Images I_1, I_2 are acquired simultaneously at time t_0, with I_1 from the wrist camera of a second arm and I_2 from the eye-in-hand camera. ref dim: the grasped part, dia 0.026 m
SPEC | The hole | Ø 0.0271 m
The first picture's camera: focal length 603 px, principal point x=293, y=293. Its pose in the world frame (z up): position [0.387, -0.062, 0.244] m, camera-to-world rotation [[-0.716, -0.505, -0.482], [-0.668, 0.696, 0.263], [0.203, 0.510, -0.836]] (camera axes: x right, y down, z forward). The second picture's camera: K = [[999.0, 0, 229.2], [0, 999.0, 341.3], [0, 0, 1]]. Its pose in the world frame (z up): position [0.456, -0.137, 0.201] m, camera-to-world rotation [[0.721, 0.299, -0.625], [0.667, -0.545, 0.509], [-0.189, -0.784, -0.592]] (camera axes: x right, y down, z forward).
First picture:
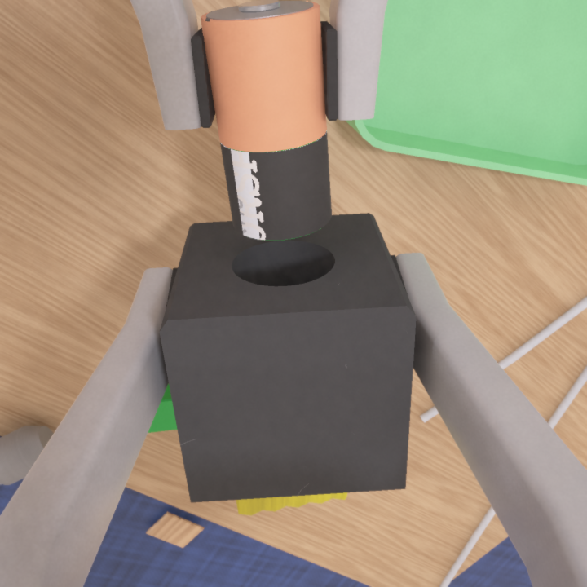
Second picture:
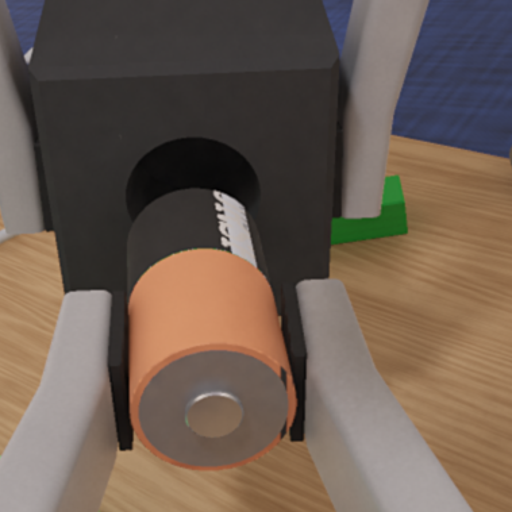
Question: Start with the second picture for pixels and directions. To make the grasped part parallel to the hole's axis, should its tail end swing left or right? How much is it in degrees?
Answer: 2.5 degrees left
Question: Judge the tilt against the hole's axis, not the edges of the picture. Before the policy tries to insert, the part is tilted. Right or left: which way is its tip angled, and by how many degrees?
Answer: Left, 2.5 degrees
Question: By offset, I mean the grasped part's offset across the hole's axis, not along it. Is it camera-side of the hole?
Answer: No.
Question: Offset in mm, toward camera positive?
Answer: -5.0 mm
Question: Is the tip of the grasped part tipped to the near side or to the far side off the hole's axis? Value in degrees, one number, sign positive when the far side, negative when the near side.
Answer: 3.4
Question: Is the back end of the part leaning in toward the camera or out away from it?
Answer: toward
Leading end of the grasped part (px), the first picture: x=282, y=218
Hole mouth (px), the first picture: x=283, y=261
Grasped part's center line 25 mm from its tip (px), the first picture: x=272, y=123
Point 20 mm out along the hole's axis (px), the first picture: x=278, y=188
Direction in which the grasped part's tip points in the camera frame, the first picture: [0.09, 0.84, 0.54]
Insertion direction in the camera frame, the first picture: [0.05, 0.87, 0.49]
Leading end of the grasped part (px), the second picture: x=193, y=247
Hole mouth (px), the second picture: x=193, y=198
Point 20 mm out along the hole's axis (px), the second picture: x=195, y=254
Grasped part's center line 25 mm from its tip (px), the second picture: x=202, y=319
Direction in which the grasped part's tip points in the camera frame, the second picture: [-0.09, -0.58, 0.81]
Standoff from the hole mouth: 10.2 mm
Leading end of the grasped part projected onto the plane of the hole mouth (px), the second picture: x=192, y=219
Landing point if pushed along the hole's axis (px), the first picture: x=284, y=253
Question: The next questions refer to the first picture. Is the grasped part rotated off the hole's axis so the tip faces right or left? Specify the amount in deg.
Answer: 2.5 degrees right
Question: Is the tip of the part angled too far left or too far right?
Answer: Too far right
